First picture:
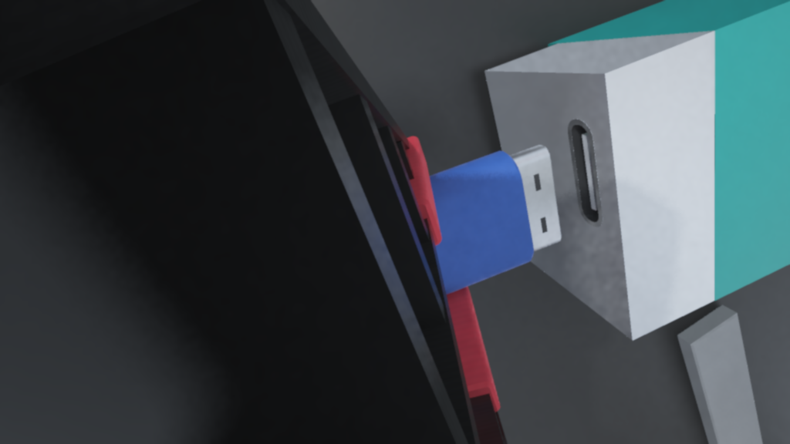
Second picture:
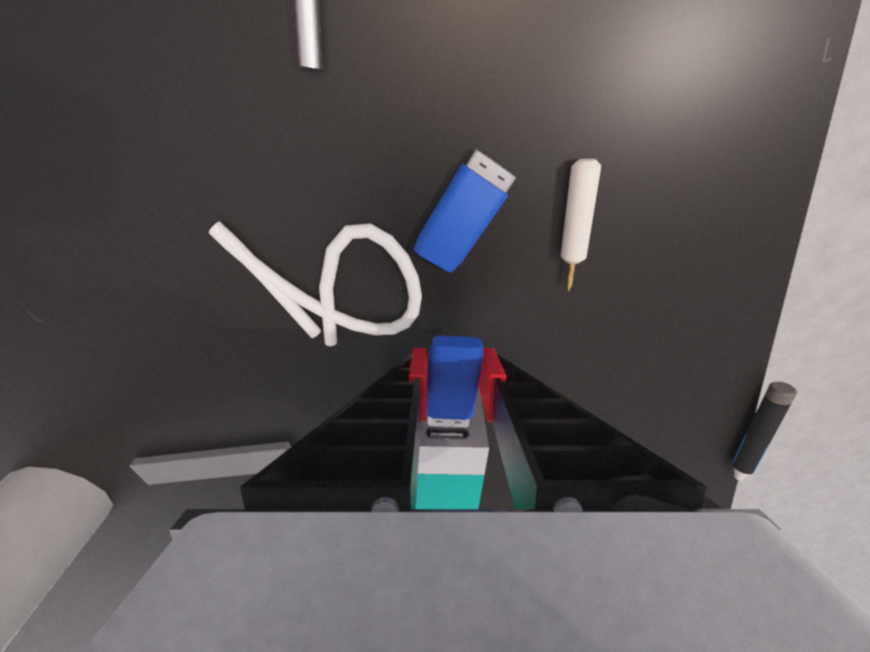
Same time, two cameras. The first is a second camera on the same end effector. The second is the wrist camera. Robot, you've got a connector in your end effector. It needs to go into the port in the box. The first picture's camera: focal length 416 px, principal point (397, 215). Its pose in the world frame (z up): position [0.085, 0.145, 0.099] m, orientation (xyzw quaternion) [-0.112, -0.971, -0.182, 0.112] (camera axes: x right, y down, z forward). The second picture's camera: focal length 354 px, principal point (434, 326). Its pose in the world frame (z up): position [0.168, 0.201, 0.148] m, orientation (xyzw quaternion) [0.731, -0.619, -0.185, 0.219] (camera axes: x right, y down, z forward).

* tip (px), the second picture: (447, 423)
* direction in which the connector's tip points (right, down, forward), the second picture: [-0.06, 0.85, 0.53]
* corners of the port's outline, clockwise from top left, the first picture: (570, 123), (587, 126), (600, 225), (583, 216)
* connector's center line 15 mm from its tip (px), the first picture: (473, 223)

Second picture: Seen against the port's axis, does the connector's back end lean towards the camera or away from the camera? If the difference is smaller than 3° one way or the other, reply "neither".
neither
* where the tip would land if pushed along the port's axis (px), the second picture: (447, 435)
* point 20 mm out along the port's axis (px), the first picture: (488, 216)
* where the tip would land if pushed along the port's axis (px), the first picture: (591, 177)
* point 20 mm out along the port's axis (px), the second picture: (449, 402)
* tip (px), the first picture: (550, 194)
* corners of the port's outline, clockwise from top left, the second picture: (426, 428), (467, 429), (467, 437), (426, 436)
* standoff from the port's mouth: 0.0085 m

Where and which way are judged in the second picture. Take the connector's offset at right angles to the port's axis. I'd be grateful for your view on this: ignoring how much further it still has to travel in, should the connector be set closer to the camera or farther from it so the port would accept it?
farther

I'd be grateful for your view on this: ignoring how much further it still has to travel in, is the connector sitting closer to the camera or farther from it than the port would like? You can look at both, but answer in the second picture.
closer
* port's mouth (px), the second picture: (446, 433)
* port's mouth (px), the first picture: (585, 175)

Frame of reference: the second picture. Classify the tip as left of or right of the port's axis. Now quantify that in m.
0.0002 m right
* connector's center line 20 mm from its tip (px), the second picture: (451, 390)
